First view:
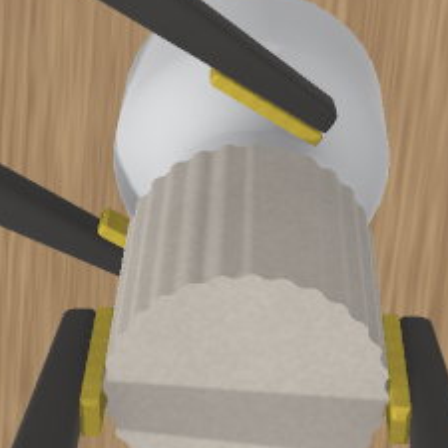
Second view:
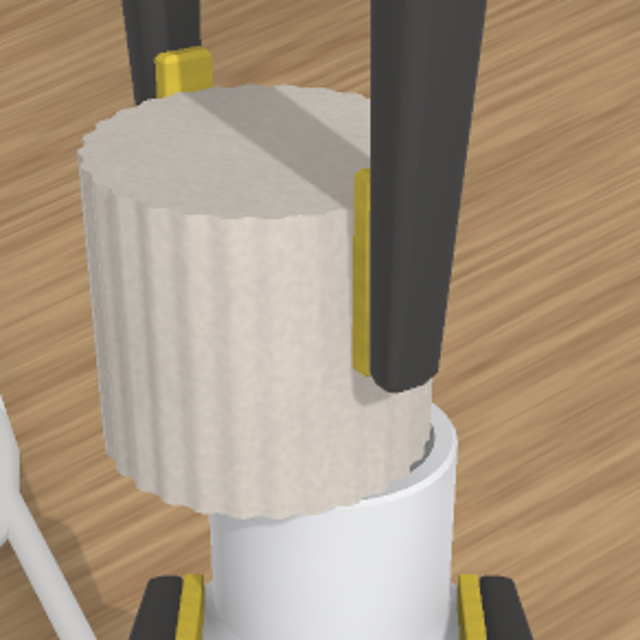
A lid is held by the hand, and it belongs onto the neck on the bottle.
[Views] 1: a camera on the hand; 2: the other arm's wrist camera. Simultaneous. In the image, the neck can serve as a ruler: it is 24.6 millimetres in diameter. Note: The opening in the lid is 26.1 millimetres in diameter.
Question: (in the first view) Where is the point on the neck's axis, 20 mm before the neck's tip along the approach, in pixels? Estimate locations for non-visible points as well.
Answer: x=245, y=381
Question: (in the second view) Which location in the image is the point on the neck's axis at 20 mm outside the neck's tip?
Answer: x=332, y=246
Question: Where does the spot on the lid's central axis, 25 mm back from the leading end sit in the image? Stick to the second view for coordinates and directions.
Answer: x=261, y=176
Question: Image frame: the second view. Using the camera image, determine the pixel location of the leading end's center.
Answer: x=267, y=426
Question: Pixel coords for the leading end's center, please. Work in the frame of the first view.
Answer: x=249, y=250
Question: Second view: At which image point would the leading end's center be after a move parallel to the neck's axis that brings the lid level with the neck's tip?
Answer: x=267, y=454
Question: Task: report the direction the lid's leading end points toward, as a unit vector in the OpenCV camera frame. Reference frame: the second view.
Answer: [0.00, 0.84, 0.54]
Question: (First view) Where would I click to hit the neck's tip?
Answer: x=248, y=284
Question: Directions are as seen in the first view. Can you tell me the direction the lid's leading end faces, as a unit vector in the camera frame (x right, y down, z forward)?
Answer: [0.00, -0.50, 0.86]
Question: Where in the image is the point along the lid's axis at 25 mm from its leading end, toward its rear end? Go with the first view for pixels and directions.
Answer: x=246, y=376
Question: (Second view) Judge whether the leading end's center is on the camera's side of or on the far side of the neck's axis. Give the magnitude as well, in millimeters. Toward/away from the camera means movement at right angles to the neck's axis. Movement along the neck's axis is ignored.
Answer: camera's side, 3.7 mm
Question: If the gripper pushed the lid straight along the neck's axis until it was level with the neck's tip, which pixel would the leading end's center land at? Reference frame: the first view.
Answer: x=250, y=237
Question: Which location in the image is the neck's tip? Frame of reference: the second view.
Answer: x=331, y=433
